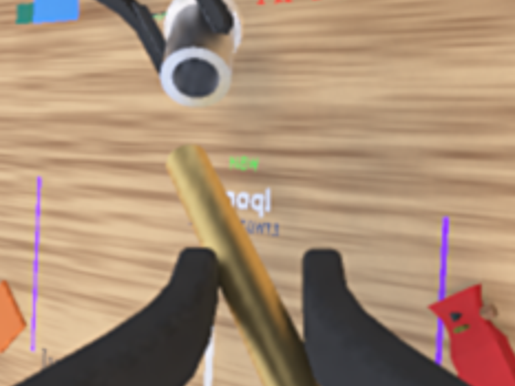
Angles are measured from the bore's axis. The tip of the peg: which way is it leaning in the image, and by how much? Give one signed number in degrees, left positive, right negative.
21°
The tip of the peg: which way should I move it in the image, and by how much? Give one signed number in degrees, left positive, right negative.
-21°
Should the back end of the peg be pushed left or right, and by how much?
Left, 21°
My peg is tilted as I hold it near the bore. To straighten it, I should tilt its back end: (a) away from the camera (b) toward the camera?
a
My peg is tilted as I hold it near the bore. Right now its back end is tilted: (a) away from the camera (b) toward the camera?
b
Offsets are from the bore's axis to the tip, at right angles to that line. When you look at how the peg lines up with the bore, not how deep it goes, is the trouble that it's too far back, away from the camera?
Yes
